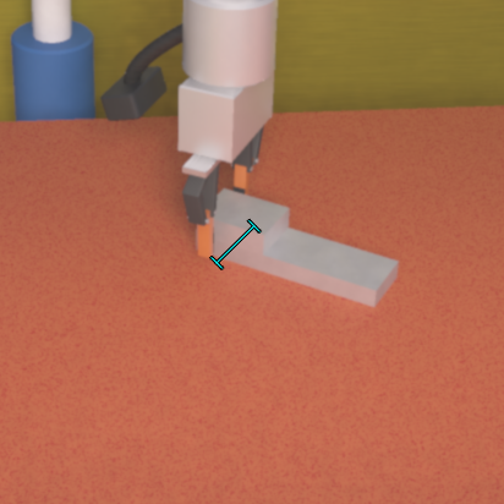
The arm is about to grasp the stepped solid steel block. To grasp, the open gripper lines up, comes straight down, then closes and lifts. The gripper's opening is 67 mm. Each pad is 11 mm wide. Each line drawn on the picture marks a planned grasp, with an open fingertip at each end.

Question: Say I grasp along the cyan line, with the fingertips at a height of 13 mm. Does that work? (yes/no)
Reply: no
